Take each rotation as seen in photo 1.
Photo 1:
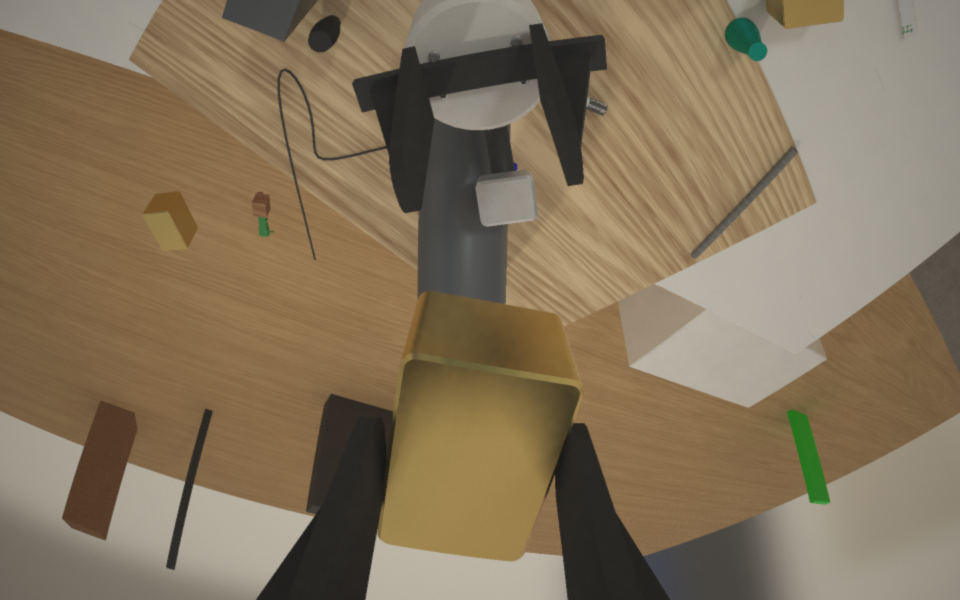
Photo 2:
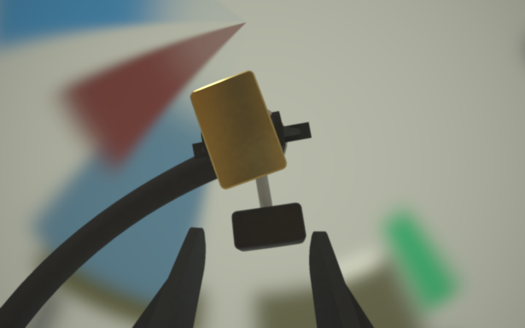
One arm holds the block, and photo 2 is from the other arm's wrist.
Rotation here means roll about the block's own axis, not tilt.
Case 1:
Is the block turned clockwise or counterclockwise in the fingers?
Clockwise
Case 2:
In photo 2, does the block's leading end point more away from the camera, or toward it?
Toward
